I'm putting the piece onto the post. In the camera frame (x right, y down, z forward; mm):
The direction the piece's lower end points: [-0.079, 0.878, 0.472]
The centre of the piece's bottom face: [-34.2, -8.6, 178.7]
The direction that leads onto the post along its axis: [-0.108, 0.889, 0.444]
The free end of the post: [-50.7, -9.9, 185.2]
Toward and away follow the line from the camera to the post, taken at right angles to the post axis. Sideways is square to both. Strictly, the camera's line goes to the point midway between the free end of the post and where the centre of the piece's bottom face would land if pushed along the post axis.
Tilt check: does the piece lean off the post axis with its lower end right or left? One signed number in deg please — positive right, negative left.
+2

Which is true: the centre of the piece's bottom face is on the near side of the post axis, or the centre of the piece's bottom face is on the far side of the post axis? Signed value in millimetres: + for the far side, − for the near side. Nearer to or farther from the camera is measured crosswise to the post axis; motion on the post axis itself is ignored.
-9.5

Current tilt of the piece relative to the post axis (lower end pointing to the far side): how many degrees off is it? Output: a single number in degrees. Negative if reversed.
+1

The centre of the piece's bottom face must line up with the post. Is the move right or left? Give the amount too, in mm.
left, 14.6 mm
